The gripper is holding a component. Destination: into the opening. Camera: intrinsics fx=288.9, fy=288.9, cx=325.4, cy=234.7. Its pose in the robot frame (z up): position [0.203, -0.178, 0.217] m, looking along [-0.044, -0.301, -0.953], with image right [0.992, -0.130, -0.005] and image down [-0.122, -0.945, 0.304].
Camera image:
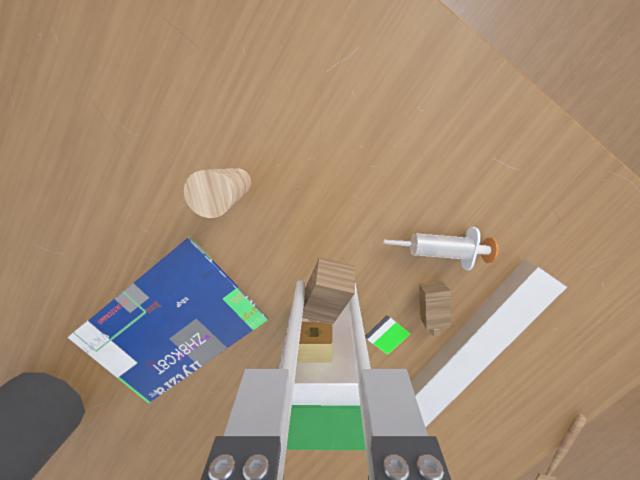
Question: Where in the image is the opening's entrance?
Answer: (313, 332)
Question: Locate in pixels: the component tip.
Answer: (313, 316)
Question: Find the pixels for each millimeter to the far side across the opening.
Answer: 1.0
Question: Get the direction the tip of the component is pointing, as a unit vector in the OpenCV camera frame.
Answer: [-0.29, 0.65, 0.70]
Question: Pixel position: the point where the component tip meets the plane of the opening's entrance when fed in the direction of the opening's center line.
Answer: (313, 334)
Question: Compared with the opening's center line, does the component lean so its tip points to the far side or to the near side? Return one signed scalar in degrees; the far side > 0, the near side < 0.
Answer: 30
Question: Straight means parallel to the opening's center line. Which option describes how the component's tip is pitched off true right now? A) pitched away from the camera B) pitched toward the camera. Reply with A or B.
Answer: A
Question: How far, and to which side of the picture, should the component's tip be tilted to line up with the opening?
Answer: 15° to the right
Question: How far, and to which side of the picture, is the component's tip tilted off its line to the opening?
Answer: 15° to the left
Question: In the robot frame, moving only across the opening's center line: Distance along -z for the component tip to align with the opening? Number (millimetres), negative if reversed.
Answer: 2.2
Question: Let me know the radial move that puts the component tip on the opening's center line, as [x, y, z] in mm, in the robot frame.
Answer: [0.1, 0.0, -2.2]
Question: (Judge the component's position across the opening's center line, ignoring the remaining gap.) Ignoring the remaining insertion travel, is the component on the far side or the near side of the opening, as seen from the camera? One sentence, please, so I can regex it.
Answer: It is on the near side.
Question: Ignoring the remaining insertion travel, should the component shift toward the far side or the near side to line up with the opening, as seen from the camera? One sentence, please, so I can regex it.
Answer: It should shift toward the far side.
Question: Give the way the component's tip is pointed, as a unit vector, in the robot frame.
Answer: [-0.40, -0.79, -0.46]
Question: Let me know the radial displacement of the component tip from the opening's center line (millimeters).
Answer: 2.2 mm
